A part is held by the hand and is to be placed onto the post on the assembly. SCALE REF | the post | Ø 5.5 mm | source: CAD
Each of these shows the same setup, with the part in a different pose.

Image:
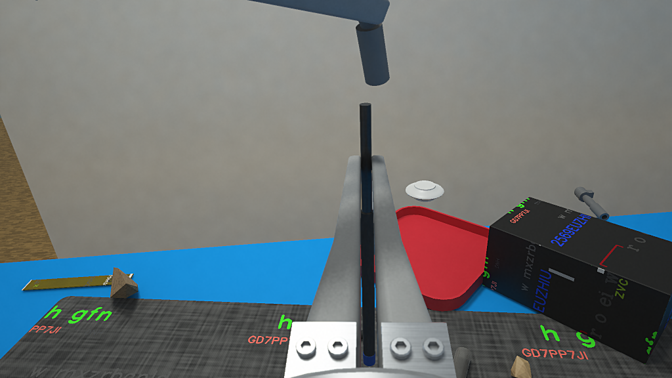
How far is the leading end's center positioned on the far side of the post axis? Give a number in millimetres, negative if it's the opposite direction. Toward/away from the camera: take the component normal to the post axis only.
-6.2
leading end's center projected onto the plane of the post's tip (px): (377, 107)
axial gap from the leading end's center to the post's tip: 12.3 mm

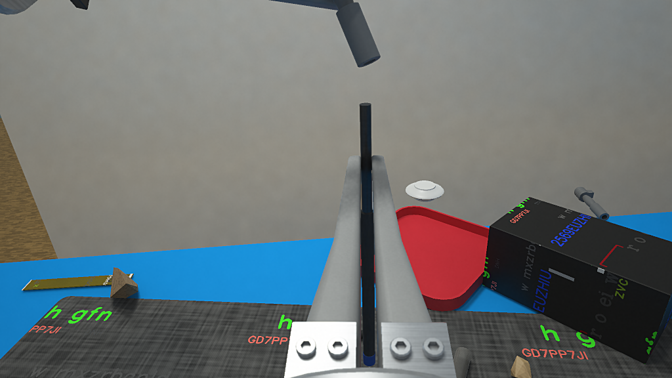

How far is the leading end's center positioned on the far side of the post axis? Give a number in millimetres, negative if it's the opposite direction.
-4.6
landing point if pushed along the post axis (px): (369, 106)
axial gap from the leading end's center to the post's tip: 19.6 mm

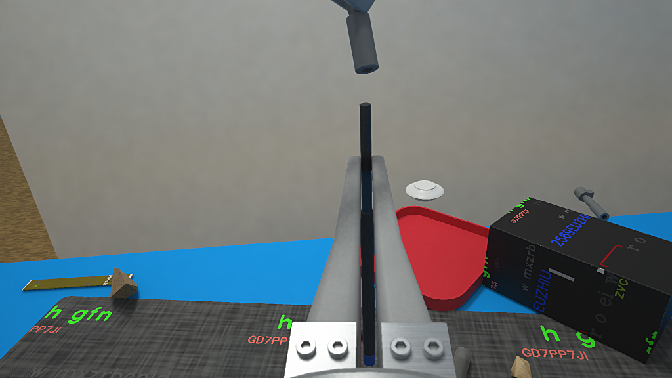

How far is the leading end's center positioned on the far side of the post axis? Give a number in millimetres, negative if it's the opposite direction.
0.3
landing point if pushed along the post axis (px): (367, 103)
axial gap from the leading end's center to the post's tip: 15.5 mm

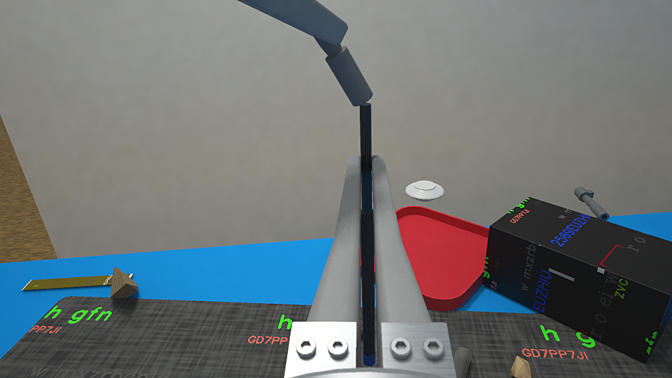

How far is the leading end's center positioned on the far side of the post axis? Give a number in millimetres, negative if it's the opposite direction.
-1.8
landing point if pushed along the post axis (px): (363, 105)
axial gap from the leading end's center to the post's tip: 2.6 mm
